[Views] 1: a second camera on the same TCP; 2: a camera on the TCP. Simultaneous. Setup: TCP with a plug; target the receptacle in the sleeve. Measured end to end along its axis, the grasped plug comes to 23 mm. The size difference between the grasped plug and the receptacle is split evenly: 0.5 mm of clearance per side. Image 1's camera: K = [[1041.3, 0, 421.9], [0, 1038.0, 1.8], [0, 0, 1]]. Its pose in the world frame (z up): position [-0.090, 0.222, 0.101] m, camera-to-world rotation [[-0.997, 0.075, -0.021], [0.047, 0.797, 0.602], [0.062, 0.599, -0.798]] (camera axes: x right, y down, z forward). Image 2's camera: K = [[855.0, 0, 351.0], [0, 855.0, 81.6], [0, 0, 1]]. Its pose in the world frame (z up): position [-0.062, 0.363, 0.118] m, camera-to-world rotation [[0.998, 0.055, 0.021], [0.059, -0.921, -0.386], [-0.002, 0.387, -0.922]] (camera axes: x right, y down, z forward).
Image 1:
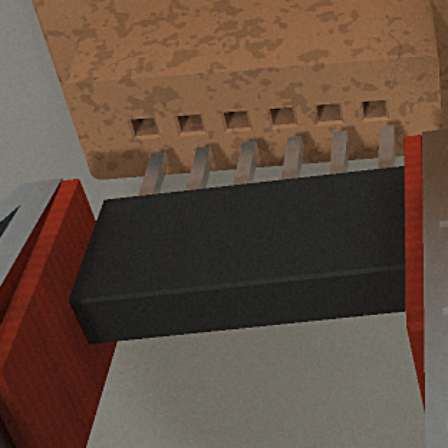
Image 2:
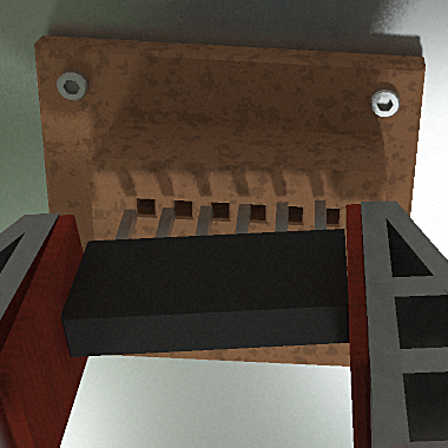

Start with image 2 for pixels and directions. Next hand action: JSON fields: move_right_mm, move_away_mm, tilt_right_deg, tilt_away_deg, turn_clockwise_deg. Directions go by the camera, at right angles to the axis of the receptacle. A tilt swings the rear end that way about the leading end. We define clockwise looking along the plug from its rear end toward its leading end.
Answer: {"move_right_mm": 1.7, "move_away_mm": 1.4, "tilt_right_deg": -4, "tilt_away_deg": -4, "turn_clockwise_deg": 5}
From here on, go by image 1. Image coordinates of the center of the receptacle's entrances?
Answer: (259, 120)
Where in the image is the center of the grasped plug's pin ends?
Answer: (273, 144)
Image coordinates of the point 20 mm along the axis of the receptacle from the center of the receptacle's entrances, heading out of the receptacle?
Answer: (246, 264)
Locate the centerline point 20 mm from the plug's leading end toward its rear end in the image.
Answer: (249, 283)
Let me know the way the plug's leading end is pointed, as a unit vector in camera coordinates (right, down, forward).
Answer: [-0.01, -0.54, 0.84]
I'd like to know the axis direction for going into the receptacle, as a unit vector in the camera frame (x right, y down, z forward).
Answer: [-0.06, -0.60, 0.80]
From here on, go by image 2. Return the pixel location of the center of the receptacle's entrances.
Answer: (238, 212)
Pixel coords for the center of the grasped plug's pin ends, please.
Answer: (226, 209)
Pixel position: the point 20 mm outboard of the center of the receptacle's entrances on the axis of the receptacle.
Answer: (216, 303)
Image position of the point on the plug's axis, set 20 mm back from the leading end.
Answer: (210, 313)
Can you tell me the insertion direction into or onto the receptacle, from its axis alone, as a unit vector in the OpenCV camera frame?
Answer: [0.00, -0.39, 0.92]
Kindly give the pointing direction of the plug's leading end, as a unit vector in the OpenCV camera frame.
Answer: [-0.04, -0.46, 0.89]
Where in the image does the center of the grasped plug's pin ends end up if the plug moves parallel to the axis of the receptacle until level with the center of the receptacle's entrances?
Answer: (228, 201)
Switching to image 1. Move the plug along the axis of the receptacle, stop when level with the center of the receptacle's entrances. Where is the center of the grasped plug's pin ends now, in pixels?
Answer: (274, 130)
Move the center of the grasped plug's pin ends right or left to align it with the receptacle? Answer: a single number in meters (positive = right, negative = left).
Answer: -0.002
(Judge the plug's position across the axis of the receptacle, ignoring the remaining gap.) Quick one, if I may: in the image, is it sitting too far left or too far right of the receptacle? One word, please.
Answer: right
